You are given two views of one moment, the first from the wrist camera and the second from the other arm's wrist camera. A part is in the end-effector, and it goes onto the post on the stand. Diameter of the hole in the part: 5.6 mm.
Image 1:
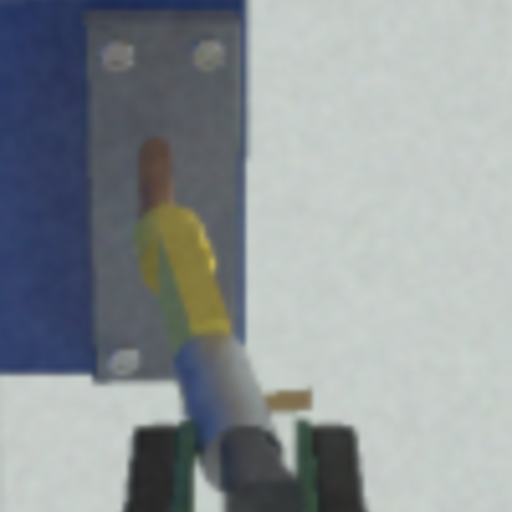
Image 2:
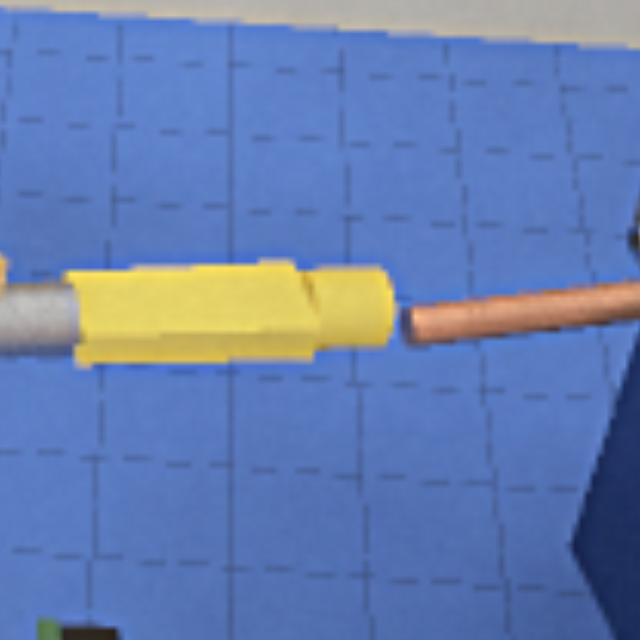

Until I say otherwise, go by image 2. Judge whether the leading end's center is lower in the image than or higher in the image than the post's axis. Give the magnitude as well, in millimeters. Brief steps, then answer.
Leading end at (380, 307), post at (407, 327)
Gap along the axis ≈ 2.8 mm
Pushed straight on, it lands at (402, 304)
Its miss has a component of 23.4 px toward the top of the picture
Scale that way ≈ 7.93 px/mm
Offset = 23.4 / 7.93 = 3.0 mm
Answer: Higher, 3.0 mm
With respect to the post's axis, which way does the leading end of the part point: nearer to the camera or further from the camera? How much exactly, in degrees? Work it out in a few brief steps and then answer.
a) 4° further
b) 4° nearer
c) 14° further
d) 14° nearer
If it were straight, the part would be seen about 71° from end-on
It's seen about 67° from end-on
Its rear end leans 71 - 67 = 4° nearer to the camera, so its leading end points further from the camera
Answer: a
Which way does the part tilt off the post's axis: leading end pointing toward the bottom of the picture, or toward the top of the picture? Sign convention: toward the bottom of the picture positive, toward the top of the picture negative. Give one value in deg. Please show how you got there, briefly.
Leading end at (380, 307)
30 mm back along its center line: (152, 315)
If it were straight, that would be at (149, 334)
The difference has a component of 18.2 px toward the top of the picture
At about 8.09 px/mm, that's 18.2 / 8.09 = 2.2 mm
Its rear end leans asin(2.2 / 30) = 4° that way, so its leading end points toward the bottom of the picture
Answer: 4
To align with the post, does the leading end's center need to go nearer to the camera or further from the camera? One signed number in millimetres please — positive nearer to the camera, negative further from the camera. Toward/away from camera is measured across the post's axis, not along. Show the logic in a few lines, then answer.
Image 2: leading end at (380, 307), post at (407, 327)
Image 1: leading end at (167, 237), post at (158, 247)
Let g be the gap along the axis, d the offset away from image 2's camera, and s the offset downward in image 2
s ≈ -3.0 mm
In image 2 it looks 3.0 mm out along the axis: 0.94 g + 0.33 d = 3.0
In image 1 it looks -1.5 mm out along the axis: 0.39 g - 0.66 d + 0.64 s = -1.5
Solving: g = 2.8 mm, d = 1.0 mm
Answer: 1.0
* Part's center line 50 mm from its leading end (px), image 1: (223, 402)
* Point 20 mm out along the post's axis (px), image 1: (160, 306)
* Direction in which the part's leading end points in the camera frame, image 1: [-0.17, -0.40, 0.90]
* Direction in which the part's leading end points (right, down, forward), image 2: [0.97, -0.04, 0.22]
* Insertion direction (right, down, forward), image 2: [0.98, -0.12, 0.14]
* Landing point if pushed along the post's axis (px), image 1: (167, 229)
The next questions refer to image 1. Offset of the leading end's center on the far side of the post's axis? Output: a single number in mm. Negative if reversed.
-2.8
